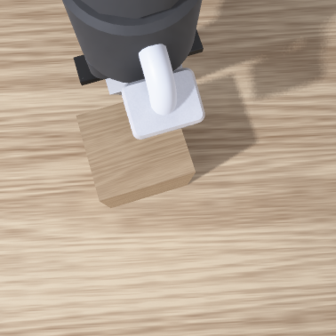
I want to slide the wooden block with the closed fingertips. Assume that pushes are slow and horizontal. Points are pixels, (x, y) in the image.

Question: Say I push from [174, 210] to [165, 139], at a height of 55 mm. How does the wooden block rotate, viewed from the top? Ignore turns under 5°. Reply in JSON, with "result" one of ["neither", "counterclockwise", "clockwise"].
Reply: {"result": "counterclockwise"}
